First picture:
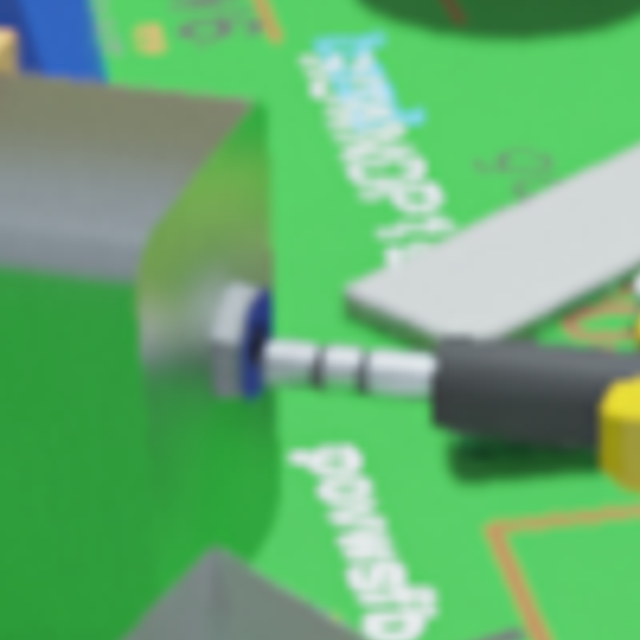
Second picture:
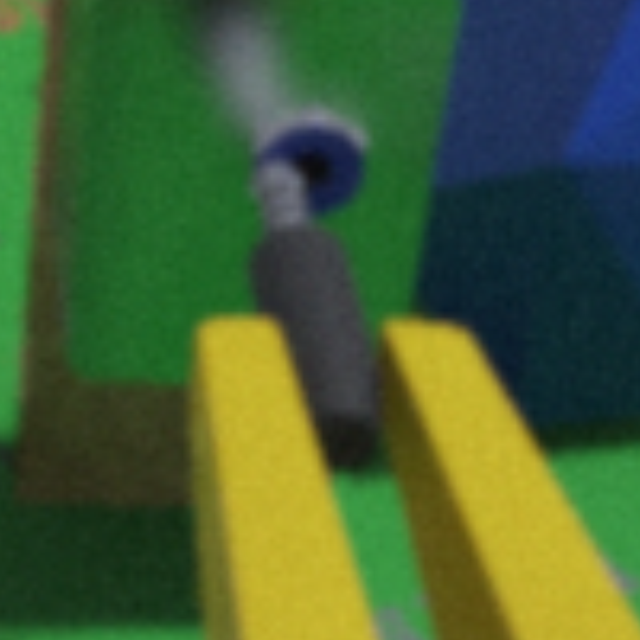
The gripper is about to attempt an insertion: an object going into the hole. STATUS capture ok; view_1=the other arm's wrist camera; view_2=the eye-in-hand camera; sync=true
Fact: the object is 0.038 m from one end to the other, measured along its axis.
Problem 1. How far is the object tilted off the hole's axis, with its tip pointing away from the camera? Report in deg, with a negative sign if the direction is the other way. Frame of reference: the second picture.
3.6

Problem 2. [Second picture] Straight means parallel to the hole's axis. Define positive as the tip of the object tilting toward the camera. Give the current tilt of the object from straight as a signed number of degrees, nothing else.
-3.6

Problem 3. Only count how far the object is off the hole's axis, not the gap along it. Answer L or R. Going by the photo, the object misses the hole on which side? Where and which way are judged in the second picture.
L

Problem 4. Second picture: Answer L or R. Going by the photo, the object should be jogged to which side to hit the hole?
R

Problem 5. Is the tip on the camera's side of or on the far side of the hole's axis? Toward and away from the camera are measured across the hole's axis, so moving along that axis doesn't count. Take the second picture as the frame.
Camera's side

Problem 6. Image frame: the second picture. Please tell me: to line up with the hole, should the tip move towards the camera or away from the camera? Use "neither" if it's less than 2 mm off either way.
neither
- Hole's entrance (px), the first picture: x=257, y=344
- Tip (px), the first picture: x=267, y=363
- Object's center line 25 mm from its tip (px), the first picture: x=586, y=397
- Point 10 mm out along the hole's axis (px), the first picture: x=381, y=361
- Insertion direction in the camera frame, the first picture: [-0.95, -0.16, 0.26]
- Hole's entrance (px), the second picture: x=310, y=171
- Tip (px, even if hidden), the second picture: x=275, y=179
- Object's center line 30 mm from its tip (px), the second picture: x=325, y=381
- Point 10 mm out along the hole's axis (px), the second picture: x=330, y=237
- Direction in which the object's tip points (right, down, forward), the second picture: [0.01, -0.49, 0.87]
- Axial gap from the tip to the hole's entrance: 2 mm
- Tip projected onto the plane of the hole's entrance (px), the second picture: x=272, y=167
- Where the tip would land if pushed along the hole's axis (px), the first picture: x=244, y=360
